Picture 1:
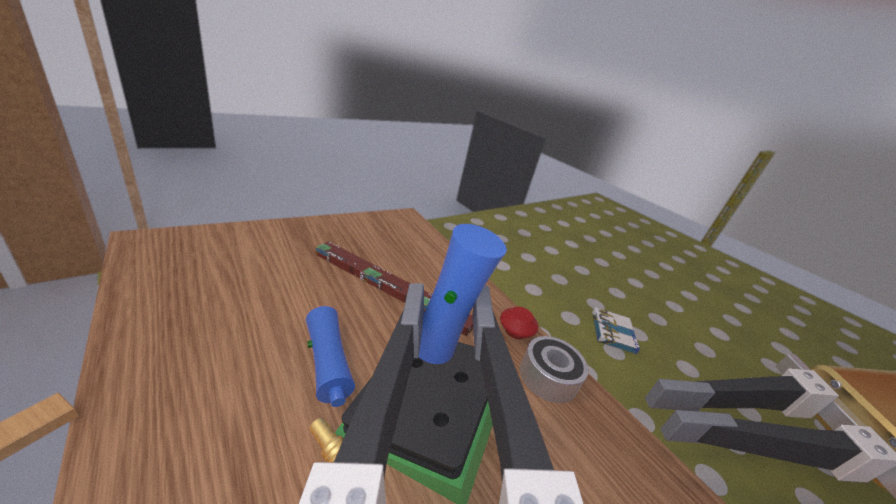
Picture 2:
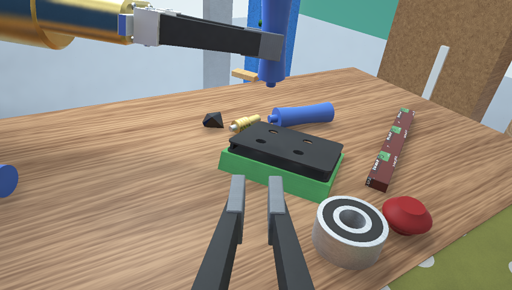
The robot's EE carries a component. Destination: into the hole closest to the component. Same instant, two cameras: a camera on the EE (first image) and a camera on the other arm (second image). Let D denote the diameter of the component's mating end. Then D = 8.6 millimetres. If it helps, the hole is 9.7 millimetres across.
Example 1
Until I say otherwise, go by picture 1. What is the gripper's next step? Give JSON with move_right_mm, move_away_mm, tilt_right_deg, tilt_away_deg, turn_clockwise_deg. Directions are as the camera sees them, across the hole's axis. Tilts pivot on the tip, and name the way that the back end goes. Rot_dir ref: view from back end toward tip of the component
{"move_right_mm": 7.6, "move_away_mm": -0.6, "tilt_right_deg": -17, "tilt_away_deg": 7, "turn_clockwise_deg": 0}
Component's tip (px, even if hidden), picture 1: (427, 355)
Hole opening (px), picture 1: (440, 419)
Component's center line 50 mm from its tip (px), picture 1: (459, 284)
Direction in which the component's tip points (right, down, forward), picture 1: [-0.31, 0.79, 0.53]
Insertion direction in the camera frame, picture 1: [-0.02, 0.89, 0.45]
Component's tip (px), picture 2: (270, 85)
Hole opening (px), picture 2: (260, 141)
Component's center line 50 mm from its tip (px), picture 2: (274, 26)
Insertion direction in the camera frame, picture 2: [-0.16, 0.92, 0.37]
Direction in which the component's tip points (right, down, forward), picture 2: [-0.03, 0.78, 0.63]
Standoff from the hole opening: 48.9 mm
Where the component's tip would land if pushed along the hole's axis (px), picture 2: (261, 138)
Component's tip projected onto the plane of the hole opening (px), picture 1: (427, 418)

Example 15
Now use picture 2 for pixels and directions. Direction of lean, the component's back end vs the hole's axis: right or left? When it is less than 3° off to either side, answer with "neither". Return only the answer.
Left

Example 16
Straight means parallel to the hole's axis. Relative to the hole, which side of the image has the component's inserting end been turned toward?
Right
